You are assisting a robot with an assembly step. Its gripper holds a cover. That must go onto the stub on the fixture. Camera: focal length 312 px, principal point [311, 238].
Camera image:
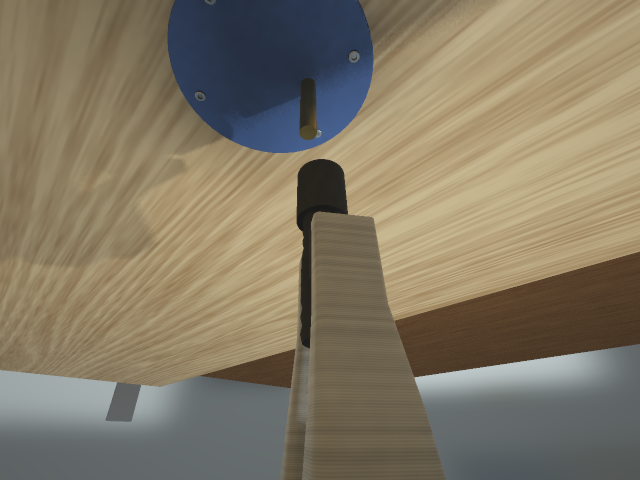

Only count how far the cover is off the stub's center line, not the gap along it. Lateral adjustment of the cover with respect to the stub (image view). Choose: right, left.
Left

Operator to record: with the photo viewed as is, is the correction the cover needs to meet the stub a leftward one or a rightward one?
Leftward

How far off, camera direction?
1.6 mm too far from the camera.

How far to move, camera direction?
1.6 mm toward the camera.

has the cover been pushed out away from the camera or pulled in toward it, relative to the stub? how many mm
pushed out away from the camera, 1.6 mm
